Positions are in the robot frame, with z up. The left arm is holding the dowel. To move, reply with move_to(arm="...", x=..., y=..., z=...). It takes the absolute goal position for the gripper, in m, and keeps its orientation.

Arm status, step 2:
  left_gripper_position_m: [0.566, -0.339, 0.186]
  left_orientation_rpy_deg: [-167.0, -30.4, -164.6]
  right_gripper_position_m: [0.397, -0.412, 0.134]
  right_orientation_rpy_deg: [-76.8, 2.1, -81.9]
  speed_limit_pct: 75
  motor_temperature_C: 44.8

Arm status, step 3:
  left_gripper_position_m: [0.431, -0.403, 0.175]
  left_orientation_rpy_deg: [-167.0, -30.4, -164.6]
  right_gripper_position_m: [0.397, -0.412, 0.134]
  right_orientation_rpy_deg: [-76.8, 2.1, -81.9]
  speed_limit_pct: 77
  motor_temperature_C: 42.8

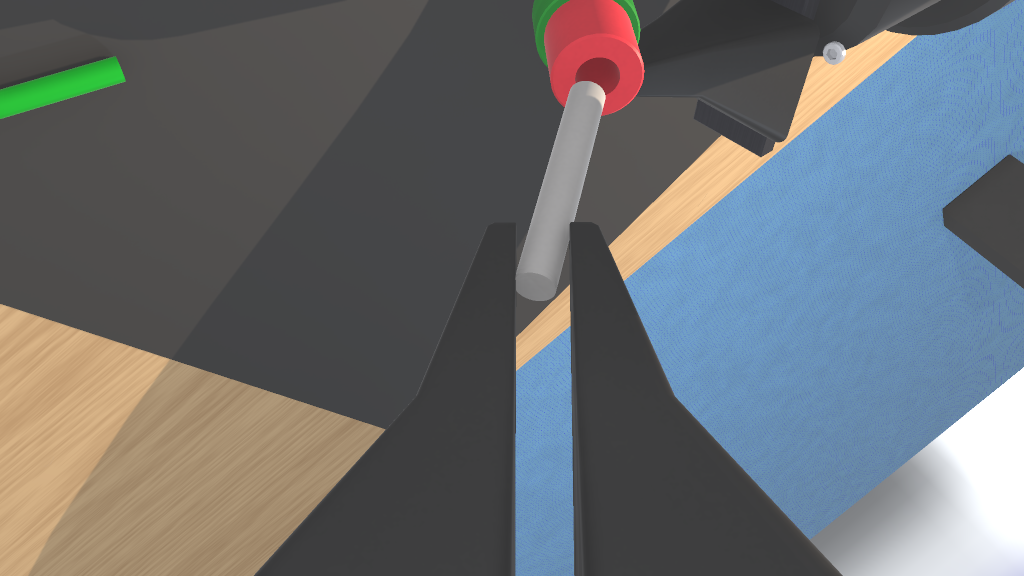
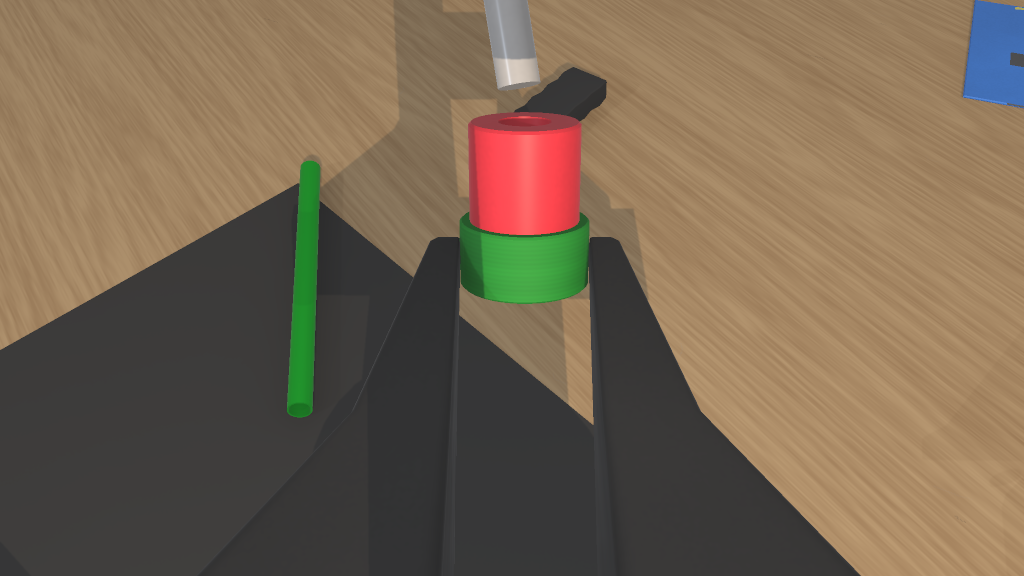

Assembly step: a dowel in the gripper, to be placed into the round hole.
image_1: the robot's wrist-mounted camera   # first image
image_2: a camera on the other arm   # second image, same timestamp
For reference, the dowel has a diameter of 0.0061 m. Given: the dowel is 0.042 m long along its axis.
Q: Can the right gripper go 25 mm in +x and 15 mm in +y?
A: move_to(arm="right", x=0.422, y=-0.397, z=0.134)
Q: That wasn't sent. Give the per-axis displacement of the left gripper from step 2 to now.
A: [-0.135, -0.064, -0.011]
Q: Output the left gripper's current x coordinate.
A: 0.431 m
